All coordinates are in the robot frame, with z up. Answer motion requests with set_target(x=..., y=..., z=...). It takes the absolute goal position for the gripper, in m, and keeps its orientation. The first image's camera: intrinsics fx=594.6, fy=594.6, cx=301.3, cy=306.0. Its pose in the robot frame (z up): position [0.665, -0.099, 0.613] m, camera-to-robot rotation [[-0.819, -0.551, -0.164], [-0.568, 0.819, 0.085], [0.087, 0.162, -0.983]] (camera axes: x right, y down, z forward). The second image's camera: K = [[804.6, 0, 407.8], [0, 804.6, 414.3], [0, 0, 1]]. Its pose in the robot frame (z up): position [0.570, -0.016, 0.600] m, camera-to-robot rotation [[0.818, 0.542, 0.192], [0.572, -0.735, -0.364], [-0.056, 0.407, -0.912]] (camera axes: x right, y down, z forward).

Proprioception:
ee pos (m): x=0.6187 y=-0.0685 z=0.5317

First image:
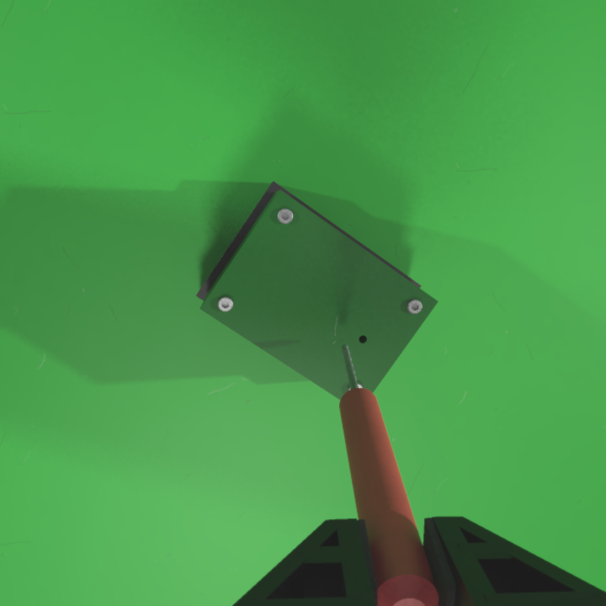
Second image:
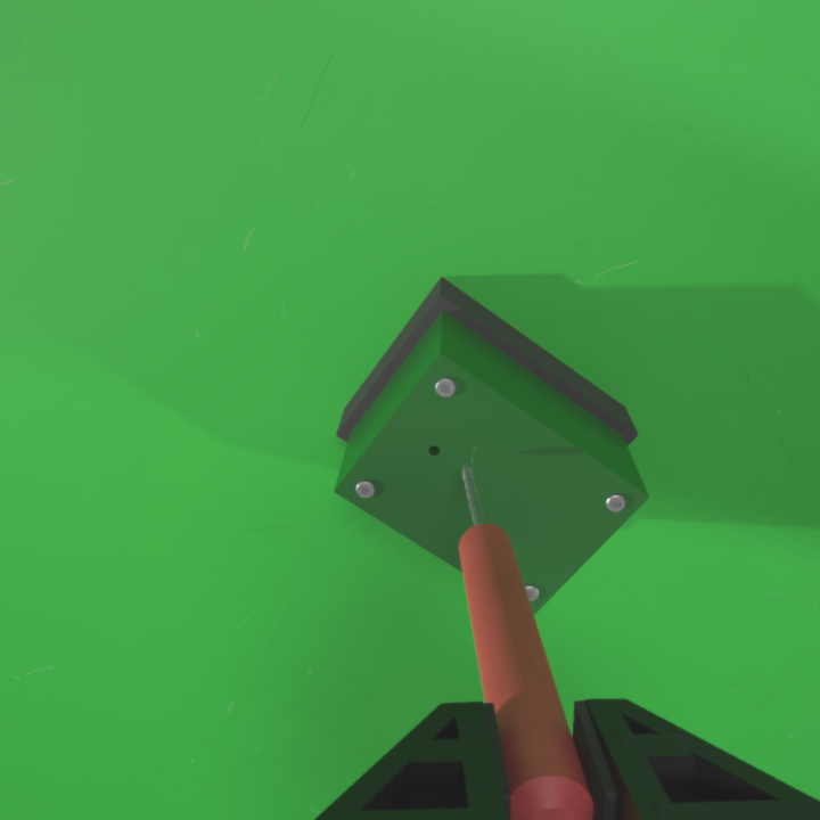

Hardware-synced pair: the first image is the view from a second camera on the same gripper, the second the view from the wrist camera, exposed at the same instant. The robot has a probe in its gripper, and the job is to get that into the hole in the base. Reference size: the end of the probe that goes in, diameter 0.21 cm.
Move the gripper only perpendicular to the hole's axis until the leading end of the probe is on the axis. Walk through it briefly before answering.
Now at x=0.6187 y=-0.0685 z=0.5317
Move by x=-0.0057 y=-0.0039 z=0.0000
x: 0.6187 - 0.0057 = 0.6130
y: -0.0685 - 0.0039 = -0.0724
z: 0.5317 + 0.0000 = 0.5317
So: set_target(x=0.6130, y=-0.0724, z=0.5317)

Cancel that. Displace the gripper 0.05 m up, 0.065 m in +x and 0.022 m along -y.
set_target(x=0.6837, y=-0.0905, z=0.5817)
